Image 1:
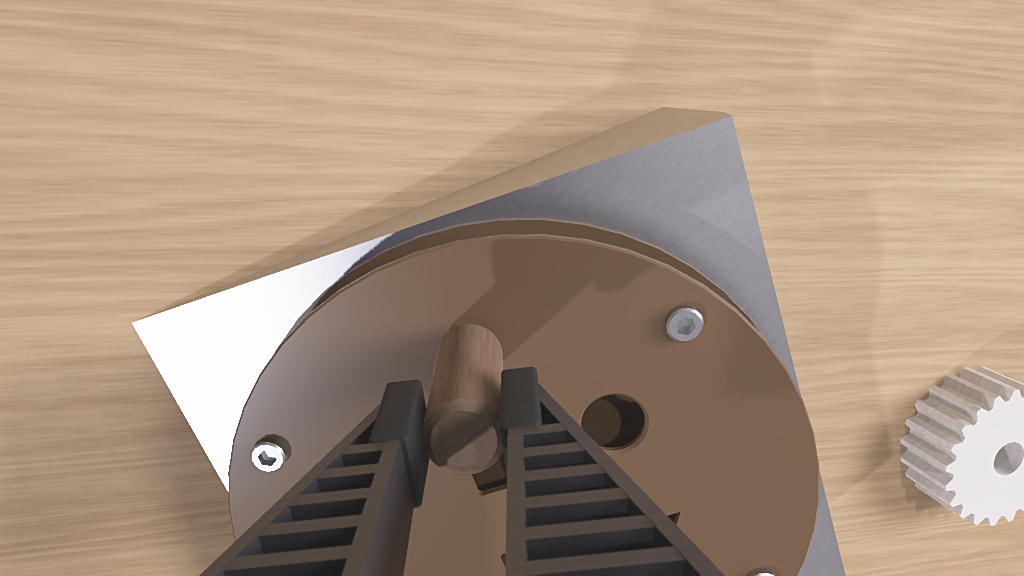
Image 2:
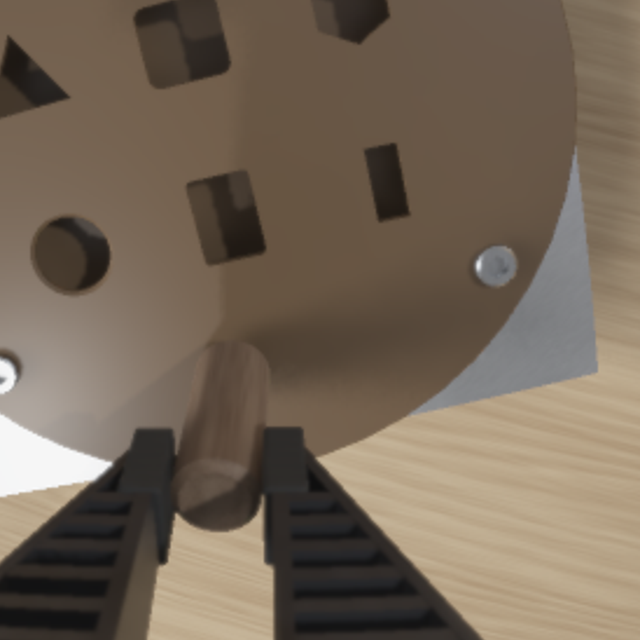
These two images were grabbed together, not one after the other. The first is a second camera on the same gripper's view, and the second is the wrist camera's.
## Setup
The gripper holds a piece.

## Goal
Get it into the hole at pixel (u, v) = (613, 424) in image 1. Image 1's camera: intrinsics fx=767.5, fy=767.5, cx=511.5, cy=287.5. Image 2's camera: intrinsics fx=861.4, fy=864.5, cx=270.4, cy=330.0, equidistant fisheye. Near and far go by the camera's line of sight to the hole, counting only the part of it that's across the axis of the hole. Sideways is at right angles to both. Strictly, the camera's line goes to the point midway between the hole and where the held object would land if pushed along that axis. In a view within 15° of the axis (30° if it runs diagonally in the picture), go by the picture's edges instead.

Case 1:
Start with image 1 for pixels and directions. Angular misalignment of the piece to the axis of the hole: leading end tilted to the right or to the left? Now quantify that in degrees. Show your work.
Leading end at (470, 352)
30 mm back along its center line: (465, 423)
If it were straight, that would be at (460, 437)
The difference has a component of 6.4 px to the right
At about 6.64 px/mm, that's 6.4 / 6.64 = 1.0 mm
Its tail end leans asin(1.0 / 30) = 2° that way, so its leading end points to the left
So: Left, 2°
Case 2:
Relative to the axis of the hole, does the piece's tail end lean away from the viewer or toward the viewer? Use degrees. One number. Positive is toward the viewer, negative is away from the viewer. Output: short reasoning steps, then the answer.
Leading end at (470, 352)
30 mm back along its center line: (465, 423)
If it were straight, that would be at (460, 437)
The difference has a component of 13.4 px toward the viewer
At about 5.83 px/mm, that's 13.4 / 5.83 = 2.3 mm
Its tail end leans asin(2.3 / 30) = 4° that way, so its leading end points away from the viewer
So: 4
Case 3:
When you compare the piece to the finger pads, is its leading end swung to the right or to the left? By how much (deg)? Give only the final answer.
Left, 2°
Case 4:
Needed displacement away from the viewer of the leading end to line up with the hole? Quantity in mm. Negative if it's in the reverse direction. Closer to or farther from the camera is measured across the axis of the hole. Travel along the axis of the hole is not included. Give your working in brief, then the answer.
Image 1: leading end at (470, 352), hole at (613, 424)
Image 2: leading end at (233, 369), hole at (71, 255)
Let g be the gap along the axis, d the offset away from image 1's camera, and s the offset to the right in image 1
s ≈ -26.2 mm
In image 1 it looks -18.7 mm out along the axis: 0.52 g + 0.84 d + 0.14 s = -18.7
In image 2 it looks -0.6 mm out along the axis: 0.36 g - 0.74 d + 0.57 s = -0.6
Solving: g = 1.3 mm, d = -18.7 mm
So: 18.7
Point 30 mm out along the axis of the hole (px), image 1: (637, 521)
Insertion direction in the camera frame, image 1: [0.00, -0.35, 0.94]
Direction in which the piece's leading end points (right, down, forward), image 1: [-0.03, -0.27, 0.96]
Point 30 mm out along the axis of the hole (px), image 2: (23, 323)
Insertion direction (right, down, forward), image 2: [0.00, -0.37, 0.93]
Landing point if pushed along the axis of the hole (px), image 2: (233, 366)
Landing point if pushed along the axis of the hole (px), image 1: (470, 349)
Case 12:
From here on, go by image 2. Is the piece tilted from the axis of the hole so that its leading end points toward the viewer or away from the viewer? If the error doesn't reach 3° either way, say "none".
Toward
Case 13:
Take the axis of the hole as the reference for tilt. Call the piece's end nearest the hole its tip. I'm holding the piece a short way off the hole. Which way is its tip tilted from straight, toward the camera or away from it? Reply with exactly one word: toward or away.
toward
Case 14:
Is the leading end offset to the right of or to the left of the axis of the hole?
Right
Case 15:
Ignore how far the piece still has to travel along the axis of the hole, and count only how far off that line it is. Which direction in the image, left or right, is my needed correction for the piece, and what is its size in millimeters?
Left, 31.0 mm
